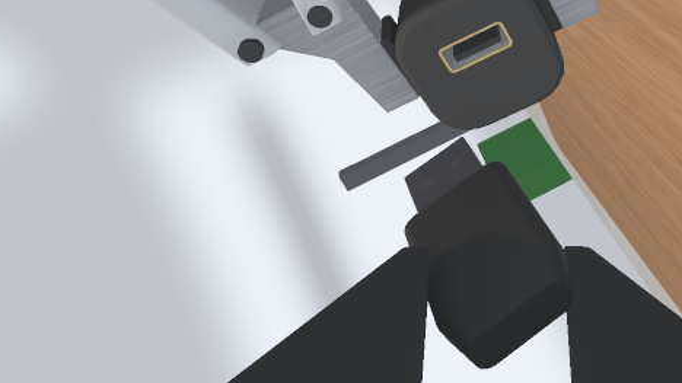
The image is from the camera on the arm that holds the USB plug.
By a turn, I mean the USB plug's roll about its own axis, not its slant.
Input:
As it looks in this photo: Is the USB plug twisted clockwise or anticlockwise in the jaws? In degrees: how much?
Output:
30 degrees anticlockwise

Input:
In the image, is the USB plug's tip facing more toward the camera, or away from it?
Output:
away

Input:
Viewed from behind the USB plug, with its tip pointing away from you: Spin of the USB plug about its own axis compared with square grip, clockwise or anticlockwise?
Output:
anticlockwise

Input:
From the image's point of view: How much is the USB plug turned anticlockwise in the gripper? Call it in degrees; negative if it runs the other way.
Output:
30

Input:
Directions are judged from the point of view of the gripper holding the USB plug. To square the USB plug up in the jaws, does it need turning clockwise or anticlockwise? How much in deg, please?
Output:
30 degrees clockwise
